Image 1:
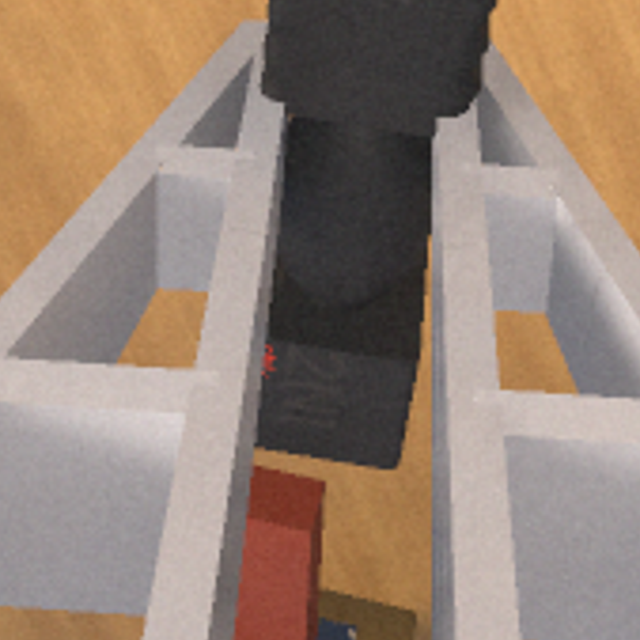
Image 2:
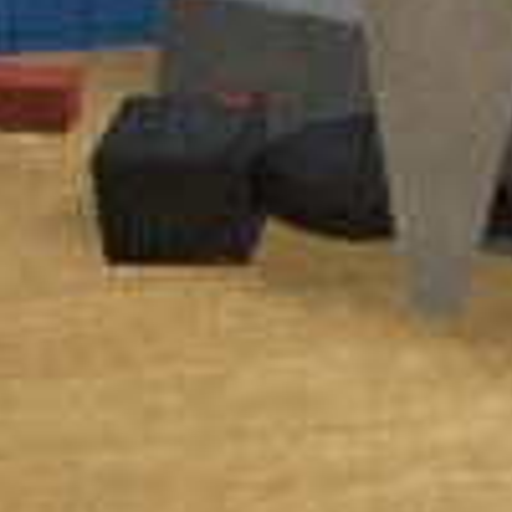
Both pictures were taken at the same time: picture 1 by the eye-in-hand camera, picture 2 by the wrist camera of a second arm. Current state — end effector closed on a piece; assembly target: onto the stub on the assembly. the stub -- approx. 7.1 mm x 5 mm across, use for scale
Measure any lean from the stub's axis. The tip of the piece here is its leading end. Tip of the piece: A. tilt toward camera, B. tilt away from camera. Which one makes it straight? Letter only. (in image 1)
A

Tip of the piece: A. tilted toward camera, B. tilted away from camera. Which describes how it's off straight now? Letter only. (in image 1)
B

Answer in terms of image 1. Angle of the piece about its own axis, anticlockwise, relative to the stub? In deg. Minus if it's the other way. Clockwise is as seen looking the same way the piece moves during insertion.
+7

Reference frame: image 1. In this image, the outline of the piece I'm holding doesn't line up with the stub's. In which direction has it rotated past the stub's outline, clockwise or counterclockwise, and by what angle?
Counterclockwise, 7°.

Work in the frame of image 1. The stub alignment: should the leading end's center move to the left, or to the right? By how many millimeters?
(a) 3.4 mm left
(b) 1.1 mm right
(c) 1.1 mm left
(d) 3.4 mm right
a

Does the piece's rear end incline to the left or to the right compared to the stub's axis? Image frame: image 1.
Right

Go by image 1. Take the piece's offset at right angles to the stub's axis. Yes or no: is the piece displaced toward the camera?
No

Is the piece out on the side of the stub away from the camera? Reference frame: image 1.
Yes
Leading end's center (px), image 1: [322, 393]
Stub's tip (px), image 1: [277, 496]
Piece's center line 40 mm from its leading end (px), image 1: [374, 46]
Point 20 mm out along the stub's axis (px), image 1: [284, 306]
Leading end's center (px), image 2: [114, 180]
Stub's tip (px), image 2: [75, 101]
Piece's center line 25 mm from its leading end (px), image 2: [370, 177]
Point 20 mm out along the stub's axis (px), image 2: [280, 116]
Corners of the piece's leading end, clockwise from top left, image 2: [125, 92], [141, 202], [104, 269], [86, 155]
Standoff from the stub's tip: 4.4 mm
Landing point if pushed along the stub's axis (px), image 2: [70, 176]
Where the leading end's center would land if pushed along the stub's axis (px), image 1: [320, 432]

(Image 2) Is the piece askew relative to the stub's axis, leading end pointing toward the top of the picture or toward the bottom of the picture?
Down

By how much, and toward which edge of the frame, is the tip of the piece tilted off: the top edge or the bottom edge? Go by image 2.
5° toward the bottom edge
